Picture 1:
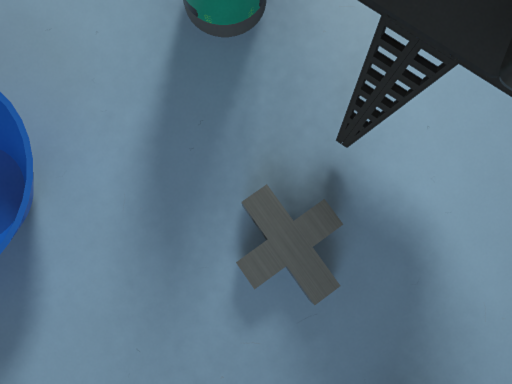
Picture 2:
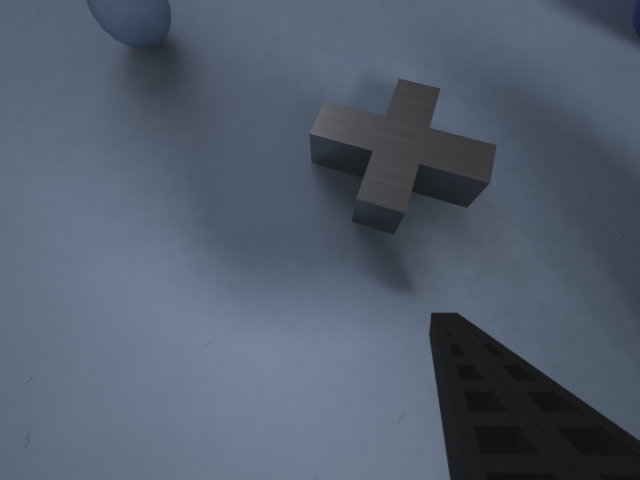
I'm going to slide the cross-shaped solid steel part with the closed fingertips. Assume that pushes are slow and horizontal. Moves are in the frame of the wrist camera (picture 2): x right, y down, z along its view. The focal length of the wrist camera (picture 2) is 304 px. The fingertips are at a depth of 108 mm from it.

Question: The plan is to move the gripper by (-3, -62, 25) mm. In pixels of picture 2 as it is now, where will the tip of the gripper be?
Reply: (414, 166)

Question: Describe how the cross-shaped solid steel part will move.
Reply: It slides along with almost no turn.

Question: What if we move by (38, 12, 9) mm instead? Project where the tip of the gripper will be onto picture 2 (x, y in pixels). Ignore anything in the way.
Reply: (531, 349)

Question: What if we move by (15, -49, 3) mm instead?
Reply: (480, 188)
